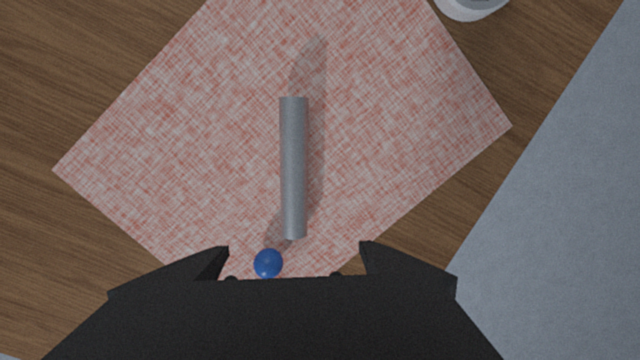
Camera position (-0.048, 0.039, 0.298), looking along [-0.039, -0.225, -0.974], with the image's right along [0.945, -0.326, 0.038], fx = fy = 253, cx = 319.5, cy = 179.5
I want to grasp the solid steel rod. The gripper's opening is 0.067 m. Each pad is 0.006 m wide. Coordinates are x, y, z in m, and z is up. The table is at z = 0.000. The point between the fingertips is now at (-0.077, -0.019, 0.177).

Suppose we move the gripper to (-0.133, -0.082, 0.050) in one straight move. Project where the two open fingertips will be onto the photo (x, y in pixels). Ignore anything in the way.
(242, 258) and (304, 256)

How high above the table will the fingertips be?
0.050 m

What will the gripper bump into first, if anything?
Nothing

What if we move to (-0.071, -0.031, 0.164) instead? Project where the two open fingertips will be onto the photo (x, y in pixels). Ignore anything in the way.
(255, 254) and (371, 249)

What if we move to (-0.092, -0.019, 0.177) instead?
(203, 259) and (332, 254)

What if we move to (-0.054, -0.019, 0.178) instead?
(270, 237) and (401, 232)

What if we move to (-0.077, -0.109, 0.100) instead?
(297, 293) and (371, 290)
